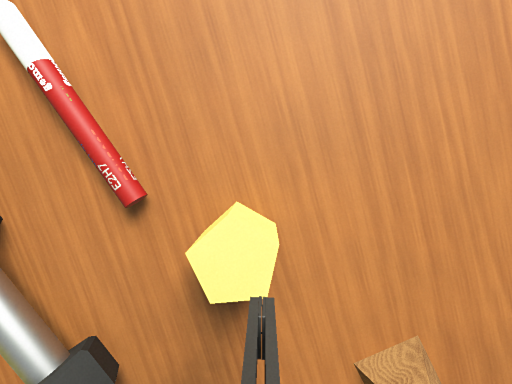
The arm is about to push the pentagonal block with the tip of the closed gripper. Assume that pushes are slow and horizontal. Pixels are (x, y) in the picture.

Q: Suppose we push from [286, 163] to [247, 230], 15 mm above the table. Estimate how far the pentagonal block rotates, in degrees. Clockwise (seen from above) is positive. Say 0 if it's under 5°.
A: 0
